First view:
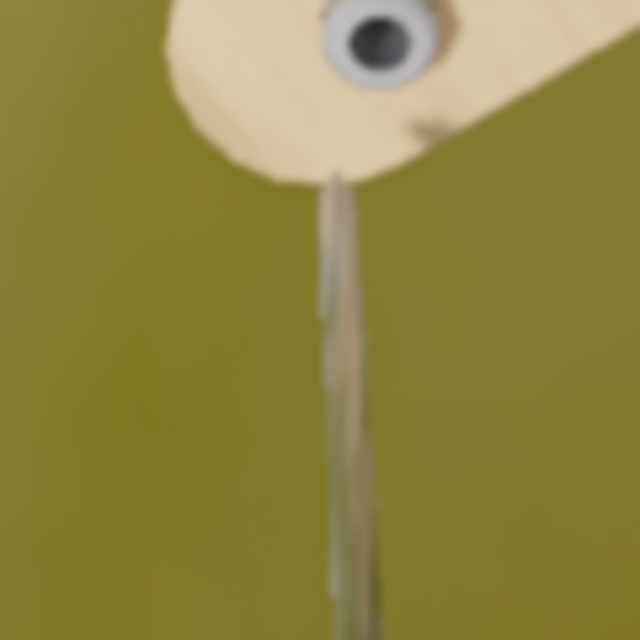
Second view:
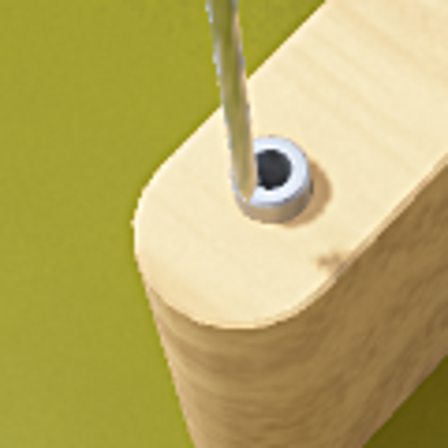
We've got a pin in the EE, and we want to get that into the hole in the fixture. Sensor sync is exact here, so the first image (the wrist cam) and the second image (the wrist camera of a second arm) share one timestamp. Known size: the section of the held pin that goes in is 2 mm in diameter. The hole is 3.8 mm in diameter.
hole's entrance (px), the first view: (379, 44)
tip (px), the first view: (336, 171)
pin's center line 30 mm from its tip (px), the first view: (352, 486)
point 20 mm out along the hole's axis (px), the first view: (386, 229)
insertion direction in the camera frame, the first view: [-0.01, -0.52, 0.85]
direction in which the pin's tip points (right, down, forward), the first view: [-0.04, -0.49, 0.87]
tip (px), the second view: (248, 200)
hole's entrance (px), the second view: (269, 169)
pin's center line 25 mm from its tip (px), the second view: (226, 34)
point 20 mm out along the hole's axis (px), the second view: (251, 51)
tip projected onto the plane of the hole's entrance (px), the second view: (254, 230)
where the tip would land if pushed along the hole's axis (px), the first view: (336, 120)

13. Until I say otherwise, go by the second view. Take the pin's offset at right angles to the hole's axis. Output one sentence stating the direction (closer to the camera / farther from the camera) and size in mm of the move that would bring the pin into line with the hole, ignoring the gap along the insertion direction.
Move it 5.4 mm farther from the camera.

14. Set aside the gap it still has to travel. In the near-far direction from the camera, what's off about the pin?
It's too near the camera.

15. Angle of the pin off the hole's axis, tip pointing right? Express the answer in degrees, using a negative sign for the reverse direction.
-1

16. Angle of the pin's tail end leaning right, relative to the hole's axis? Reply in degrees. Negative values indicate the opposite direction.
1

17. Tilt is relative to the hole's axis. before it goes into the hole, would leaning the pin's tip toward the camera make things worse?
yes

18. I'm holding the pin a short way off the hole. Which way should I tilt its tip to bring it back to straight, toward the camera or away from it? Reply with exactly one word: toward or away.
away

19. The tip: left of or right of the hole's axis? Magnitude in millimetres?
left, 2.2 mm

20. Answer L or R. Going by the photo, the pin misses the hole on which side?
L
